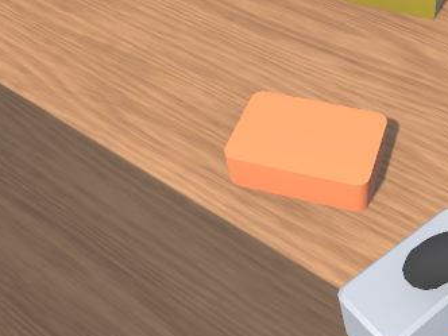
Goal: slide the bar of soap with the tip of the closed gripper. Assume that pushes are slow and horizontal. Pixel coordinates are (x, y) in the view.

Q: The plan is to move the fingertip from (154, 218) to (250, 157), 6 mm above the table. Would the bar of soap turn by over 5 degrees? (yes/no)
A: yes
